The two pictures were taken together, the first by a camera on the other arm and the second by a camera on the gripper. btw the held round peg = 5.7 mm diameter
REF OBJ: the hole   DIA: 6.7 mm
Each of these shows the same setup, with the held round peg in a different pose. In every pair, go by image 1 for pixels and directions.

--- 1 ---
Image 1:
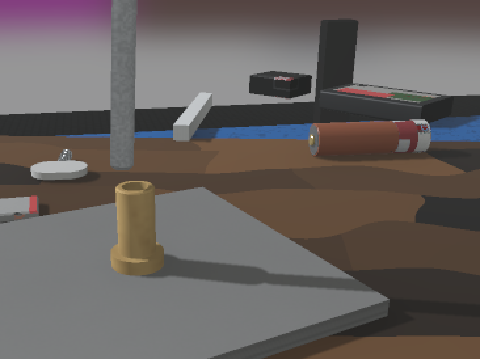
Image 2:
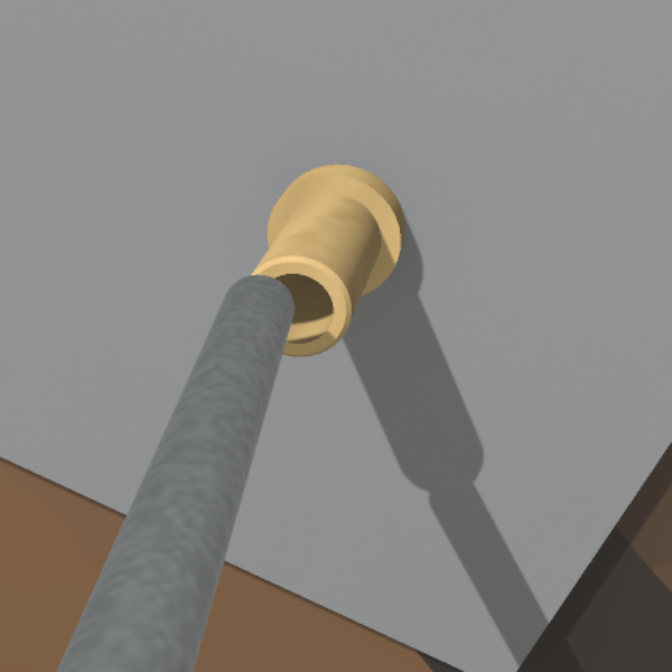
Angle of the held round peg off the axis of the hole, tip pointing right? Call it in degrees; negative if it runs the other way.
-3.2
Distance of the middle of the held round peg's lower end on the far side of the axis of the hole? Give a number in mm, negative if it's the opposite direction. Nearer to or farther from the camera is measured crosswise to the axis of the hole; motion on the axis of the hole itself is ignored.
+0.3
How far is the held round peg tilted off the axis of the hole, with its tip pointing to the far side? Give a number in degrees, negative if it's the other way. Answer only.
-5.9

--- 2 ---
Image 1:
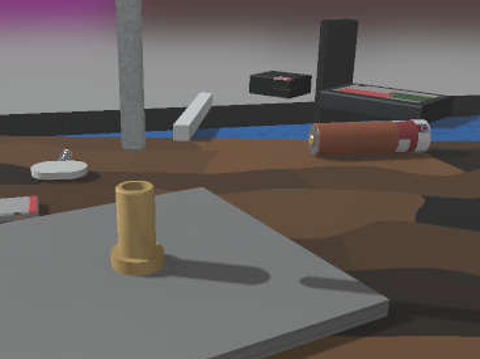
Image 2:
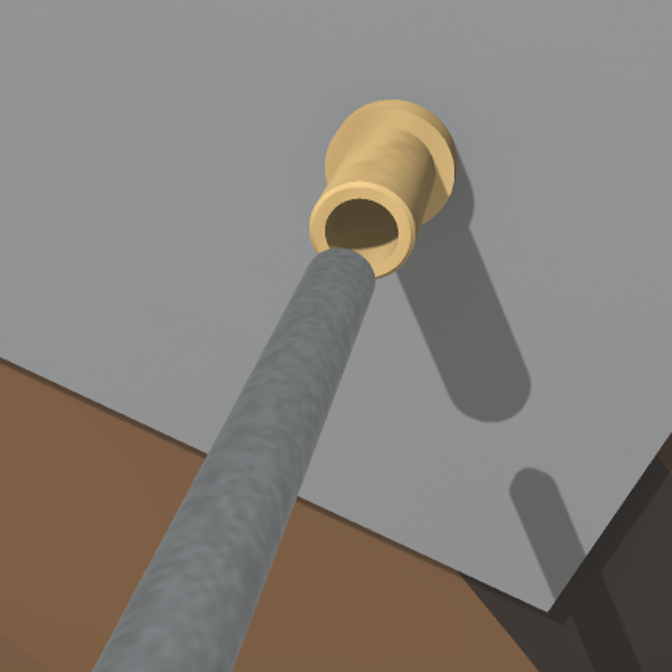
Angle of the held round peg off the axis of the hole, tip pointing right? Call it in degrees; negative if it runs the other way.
0.0
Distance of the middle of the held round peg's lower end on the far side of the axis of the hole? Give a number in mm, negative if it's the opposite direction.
0.0
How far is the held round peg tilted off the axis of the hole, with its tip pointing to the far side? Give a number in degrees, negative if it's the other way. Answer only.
0.0

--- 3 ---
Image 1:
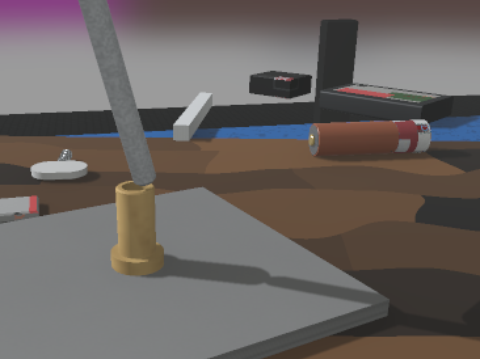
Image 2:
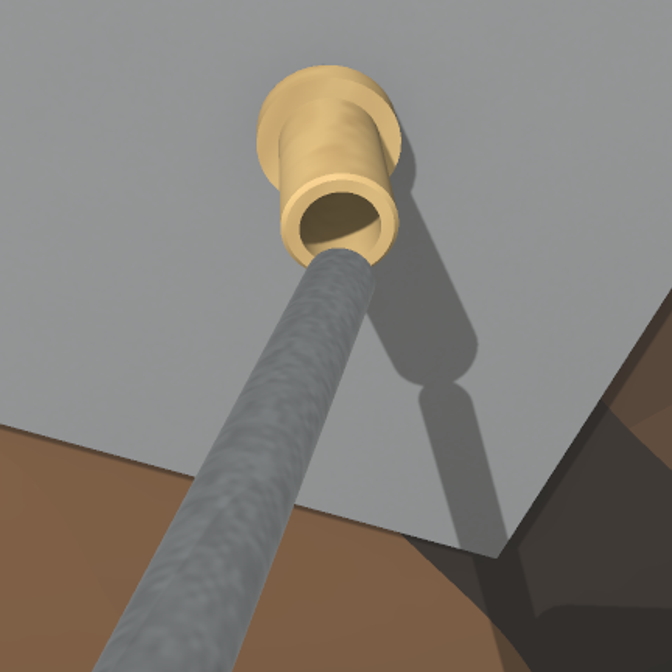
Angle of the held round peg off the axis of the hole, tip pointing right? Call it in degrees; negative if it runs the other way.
+13.3
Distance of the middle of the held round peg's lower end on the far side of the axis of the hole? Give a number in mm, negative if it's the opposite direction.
-2.2
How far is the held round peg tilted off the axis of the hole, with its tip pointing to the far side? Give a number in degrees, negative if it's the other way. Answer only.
+6.9

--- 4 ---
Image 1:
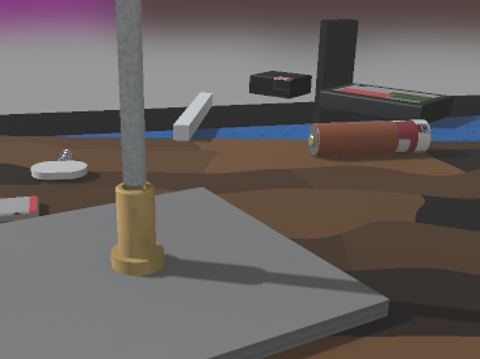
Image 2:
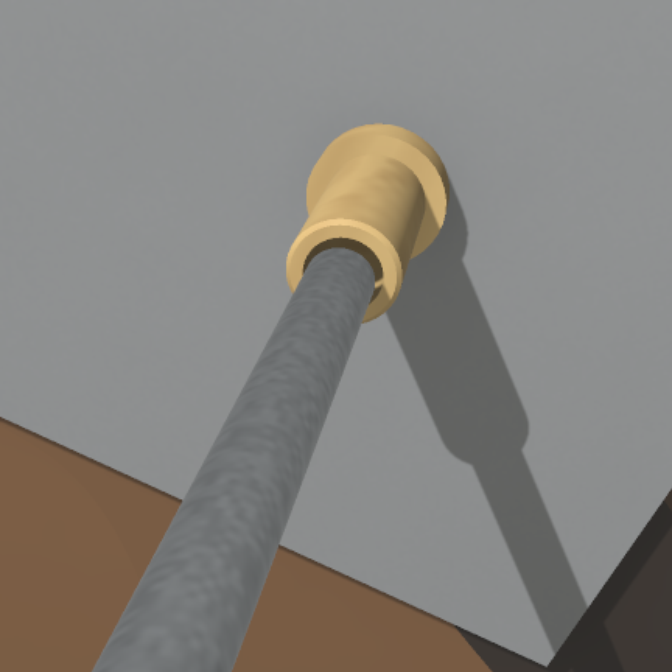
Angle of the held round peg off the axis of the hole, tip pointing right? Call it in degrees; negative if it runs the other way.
0.0
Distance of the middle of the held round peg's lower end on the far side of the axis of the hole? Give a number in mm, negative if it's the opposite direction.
0.0
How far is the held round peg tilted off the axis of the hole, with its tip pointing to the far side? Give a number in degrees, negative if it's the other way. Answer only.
0.0

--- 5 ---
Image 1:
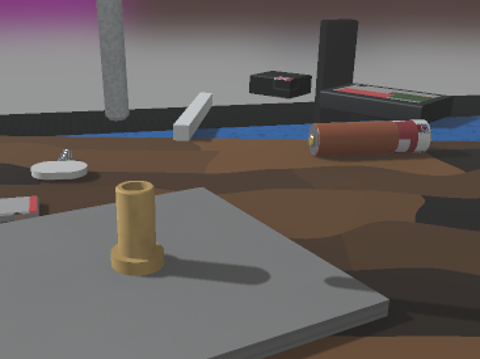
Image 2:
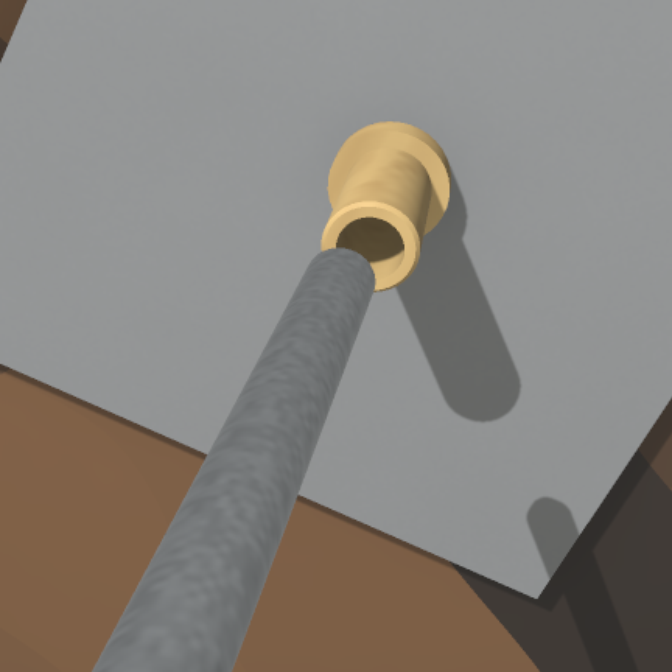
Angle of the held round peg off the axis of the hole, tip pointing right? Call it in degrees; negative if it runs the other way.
+1.5
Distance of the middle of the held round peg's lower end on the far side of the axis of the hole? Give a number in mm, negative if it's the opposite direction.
+2.8
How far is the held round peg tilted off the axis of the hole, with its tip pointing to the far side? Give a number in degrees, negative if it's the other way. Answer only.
+1.8
